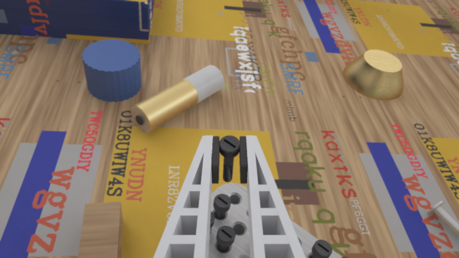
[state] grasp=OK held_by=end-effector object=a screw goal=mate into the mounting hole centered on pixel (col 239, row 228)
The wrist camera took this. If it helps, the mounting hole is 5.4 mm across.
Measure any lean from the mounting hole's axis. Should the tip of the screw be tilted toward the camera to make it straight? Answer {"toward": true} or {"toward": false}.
{"toward": true}

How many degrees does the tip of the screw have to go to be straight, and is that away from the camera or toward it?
10°, toward the camera

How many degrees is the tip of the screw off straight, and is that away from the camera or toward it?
10°, away from the camera

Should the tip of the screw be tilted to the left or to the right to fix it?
The tip should be tilted to the left.

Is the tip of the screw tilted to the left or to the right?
The tip is tilted to the right.

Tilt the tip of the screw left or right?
Left

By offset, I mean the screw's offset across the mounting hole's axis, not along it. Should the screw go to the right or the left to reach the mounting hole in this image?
The right

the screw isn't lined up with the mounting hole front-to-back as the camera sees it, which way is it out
back, away from the camera
